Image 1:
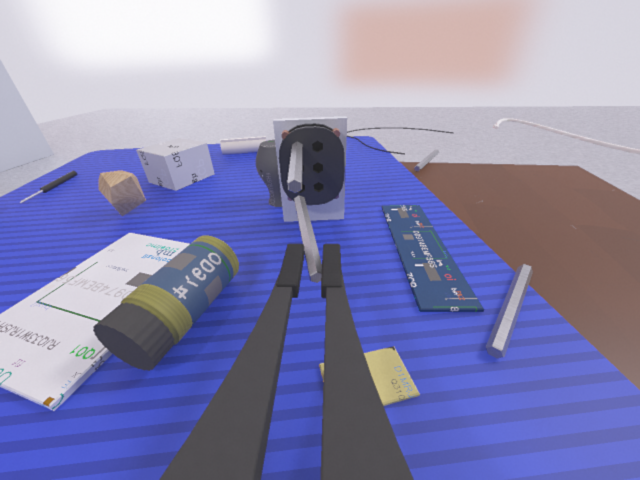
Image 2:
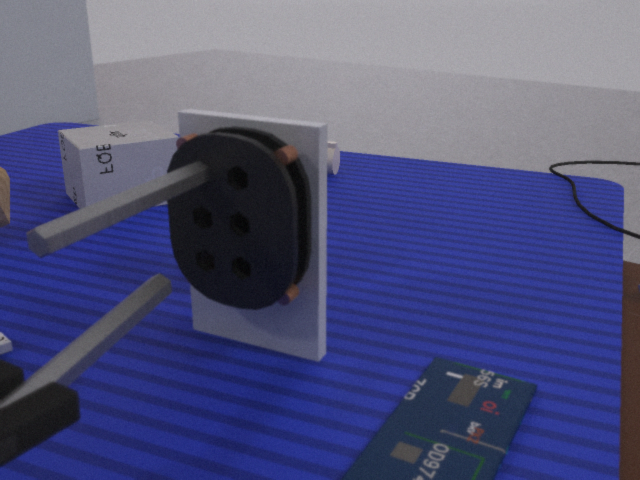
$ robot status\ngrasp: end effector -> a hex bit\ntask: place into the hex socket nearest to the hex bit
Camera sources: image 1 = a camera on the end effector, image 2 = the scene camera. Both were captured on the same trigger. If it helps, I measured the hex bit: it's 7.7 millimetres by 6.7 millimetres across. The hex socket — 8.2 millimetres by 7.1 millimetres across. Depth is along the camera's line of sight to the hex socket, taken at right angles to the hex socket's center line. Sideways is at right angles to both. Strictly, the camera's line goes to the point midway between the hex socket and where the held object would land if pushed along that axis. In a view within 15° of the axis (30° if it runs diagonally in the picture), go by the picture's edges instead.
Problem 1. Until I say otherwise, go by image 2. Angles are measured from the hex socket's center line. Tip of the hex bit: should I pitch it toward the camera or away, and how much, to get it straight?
Toward, 4.1°

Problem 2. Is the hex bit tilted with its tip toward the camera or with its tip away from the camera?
It's tilted 4.1° with its tip away from the camera.

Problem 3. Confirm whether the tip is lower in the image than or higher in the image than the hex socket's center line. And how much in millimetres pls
1 mm higher

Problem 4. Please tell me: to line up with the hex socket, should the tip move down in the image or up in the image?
down

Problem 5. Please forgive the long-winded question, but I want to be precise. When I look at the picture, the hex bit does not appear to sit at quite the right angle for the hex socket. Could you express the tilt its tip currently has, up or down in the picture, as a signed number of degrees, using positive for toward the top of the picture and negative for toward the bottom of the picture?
+6.2°

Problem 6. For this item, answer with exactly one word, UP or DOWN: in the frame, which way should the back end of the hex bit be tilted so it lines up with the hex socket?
UP
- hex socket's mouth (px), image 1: [300, 188]
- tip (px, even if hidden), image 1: [299, 200]
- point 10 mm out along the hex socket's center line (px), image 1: [300, 193]
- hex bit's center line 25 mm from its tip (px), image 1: [304, 220]
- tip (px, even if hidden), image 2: [162, 284]
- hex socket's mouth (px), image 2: [205, 260]
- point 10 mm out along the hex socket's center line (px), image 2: [186, 272]
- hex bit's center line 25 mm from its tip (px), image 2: [113, 326]
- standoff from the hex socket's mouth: 22 mm
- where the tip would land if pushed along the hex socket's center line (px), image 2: [204, 258]
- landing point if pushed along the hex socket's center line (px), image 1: [299, 186]
